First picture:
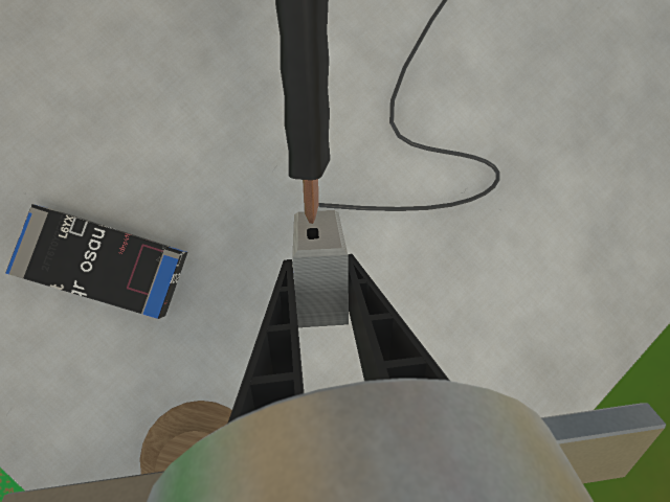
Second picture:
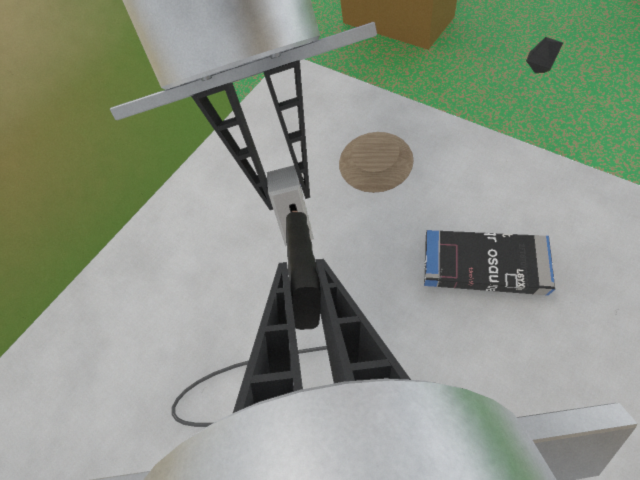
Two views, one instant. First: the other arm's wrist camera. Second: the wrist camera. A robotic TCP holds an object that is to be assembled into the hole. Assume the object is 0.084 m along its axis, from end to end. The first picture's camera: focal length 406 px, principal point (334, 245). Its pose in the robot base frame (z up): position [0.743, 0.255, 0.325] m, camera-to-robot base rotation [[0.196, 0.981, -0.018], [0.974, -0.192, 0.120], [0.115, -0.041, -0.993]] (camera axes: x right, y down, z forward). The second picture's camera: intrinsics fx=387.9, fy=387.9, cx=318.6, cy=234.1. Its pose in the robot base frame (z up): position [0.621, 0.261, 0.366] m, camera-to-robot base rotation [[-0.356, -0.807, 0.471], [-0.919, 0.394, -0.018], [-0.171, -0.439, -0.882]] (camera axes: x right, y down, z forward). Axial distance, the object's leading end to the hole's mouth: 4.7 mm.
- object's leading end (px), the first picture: (312, 220)
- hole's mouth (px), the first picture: (312, 233)
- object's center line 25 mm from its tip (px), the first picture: (309, 147)
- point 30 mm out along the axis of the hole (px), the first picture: (308, 143)
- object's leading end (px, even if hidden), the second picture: (294, 215)
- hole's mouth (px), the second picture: (293, 210)
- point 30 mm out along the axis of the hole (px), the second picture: (299, 241)
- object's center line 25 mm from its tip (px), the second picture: (297, 235)
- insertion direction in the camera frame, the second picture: [-0.14, -0.54, 0.83]
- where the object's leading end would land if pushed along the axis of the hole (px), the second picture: (293, 210)
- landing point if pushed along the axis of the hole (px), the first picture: (313, 233)

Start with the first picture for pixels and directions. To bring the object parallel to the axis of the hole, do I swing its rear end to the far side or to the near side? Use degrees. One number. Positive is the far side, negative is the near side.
8

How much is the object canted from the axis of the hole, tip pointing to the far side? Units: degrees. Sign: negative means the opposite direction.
8

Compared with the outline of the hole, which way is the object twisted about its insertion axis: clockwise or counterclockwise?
It's twisted clockwise.

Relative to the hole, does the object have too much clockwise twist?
Yes.

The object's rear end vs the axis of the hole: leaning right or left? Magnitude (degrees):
0 degrees

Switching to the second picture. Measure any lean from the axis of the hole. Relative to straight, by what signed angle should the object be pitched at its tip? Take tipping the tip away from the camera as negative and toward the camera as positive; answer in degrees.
+8°

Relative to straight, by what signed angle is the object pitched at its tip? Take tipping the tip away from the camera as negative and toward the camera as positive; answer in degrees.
-8°
